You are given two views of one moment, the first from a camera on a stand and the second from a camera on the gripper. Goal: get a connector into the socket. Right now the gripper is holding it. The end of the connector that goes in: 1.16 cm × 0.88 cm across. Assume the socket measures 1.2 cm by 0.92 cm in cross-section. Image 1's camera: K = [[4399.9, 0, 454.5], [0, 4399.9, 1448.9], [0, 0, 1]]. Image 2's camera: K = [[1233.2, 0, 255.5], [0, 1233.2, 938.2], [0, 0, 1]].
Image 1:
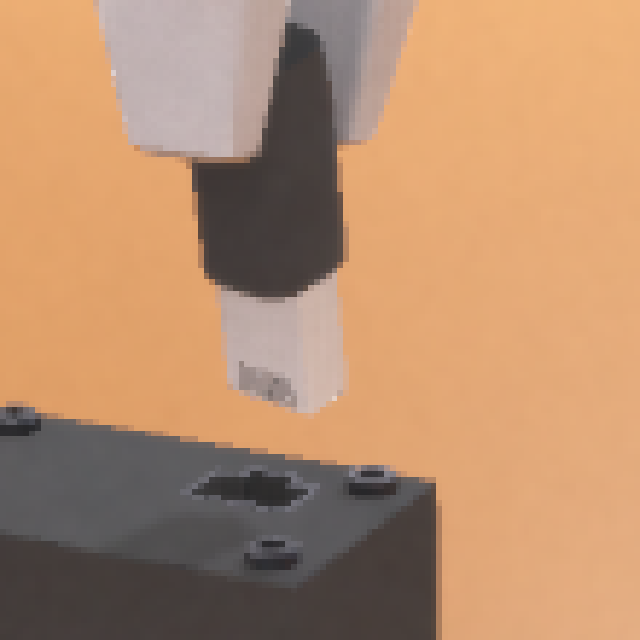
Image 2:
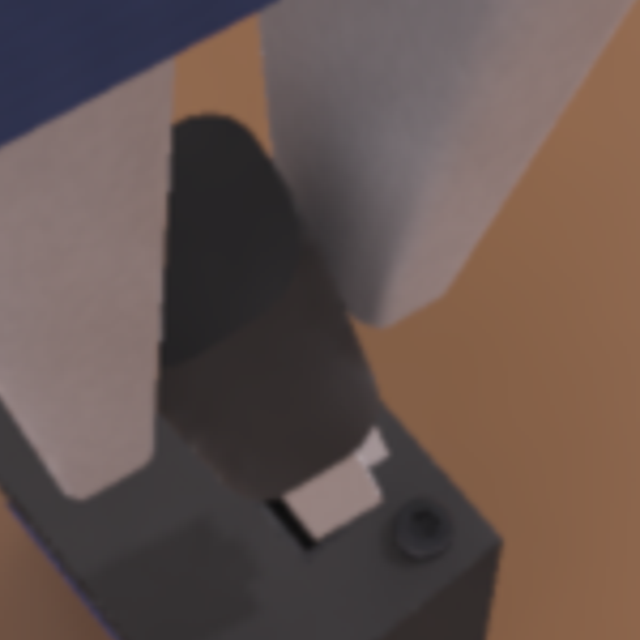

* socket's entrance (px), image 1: (250, 491)
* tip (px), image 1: (288, 390)
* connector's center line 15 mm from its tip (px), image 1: (275, 266)
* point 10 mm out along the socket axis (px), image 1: (247, 404)
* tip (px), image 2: (321, 464)
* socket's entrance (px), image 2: (296, 487)
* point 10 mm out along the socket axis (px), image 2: (286, 439)
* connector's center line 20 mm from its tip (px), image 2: (266, 376)
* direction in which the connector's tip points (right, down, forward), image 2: [0.25, -0.05, 0.97]
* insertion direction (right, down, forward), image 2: [0.13, 0.08, 0.99]
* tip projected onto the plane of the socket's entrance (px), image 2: (330, 520)
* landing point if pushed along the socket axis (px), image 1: (291, 496)
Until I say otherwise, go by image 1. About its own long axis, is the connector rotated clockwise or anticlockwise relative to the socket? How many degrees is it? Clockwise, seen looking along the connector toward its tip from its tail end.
clockwise, 13°
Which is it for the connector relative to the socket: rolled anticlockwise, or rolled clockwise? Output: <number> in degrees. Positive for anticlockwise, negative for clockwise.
-13
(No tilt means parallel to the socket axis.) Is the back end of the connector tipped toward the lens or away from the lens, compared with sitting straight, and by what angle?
Toward the lens, 10°
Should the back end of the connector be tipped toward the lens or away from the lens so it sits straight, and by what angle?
Away from the lens, 10°
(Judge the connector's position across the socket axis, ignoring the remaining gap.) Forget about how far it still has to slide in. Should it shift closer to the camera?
No
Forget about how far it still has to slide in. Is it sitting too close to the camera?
Yes
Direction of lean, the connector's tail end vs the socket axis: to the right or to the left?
left
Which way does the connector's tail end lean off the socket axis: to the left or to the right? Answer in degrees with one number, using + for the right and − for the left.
-4
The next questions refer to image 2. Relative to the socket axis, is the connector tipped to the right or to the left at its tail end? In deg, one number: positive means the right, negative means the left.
-9
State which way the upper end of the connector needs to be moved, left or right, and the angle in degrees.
Right, 9 degrees
